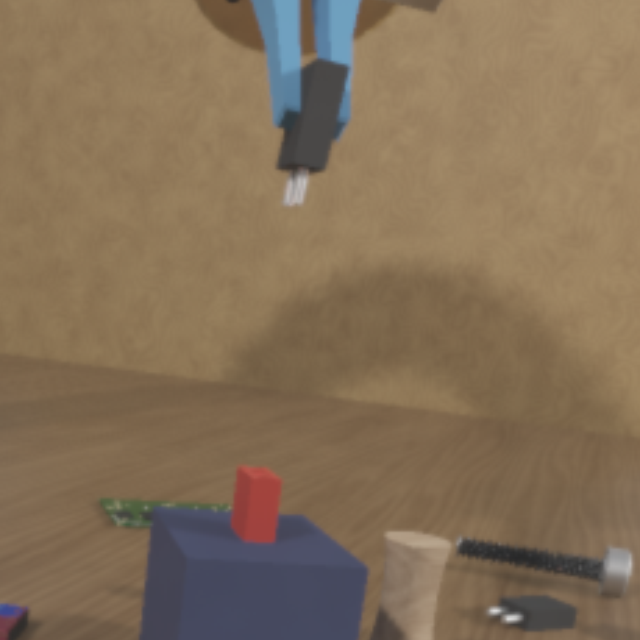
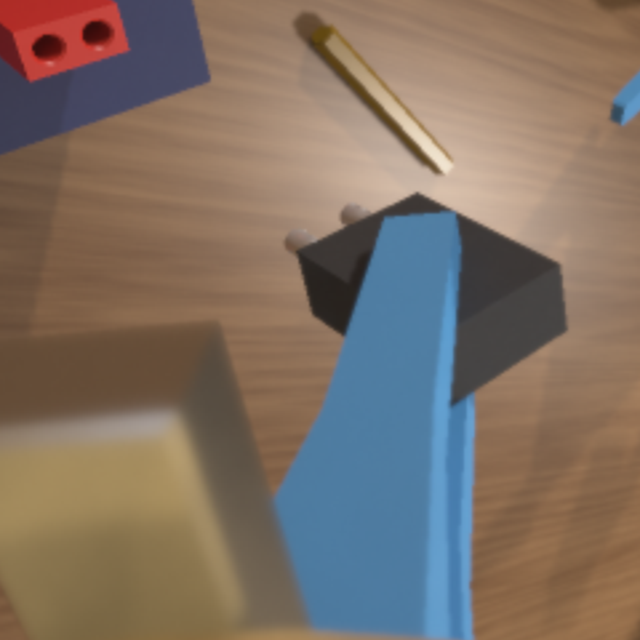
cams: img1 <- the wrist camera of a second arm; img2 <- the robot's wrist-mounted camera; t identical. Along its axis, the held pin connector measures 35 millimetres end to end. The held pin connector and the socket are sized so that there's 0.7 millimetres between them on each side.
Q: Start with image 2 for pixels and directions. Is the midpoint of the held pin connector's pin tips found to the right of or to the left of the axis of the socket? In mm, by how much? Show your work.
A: Leading end at [323, 227], socket at [73, 41]
Gap along the axis ≈ 74.4 mm
Pushed straight in, it lands at [77, 42]
Its miss has a component of 3.6 px to the right
Scale that way ≈ 6.33 px/mm
Offset = 3.6 / 6.33 = 0.6 mm
So: Right, 0.6 mm

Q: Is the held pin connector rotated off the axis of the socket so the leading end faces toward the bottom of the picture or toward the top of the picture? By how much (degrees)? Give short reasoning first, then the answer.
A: Leading end at [323, 227]
30 mm back along its center line: [475, 316]
If it were straight, that would be at [475, 341]
The difference has a component of 21.8 px toward the top of the picture
At about 6.95 px/mm, that's 21.8 / 6.95 = 3.1 mm
Its back end leans asin(3.1 / 30) = 6° that way, so its leading end points toward the bottom of the picture
So: Down, 6 deg

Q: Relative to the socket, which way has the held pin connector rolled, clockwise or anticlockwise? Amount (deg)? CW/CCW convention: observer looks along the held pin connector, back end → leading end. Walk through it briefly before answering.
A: Across its leading end, its midline runs from [285, 245] to [360, 210]
Matched to the socket, that would run from [285, 246] to [360, 209]
So it's rolled about 0°
So: 0 deg

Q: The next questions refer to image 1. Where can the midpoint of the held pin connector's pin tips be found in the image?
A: [292, 204]

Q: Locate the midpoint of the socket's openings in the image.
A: [259, 472]

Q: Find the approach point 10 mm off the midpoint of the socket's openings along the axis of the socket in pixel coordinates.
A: [263, 438]

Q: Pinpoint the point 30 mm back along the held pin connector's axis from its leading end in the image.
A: [318, 88]

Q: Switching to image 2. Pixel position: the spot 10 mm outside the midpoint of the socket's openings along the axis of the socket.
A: [99, 61]

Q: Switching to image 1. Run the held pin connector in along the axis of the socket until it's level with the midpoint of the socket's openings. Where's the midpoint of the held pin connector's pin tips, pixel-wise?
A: [258, 473]

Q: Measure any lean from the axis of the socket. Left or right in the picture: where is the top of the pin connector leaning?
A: Right
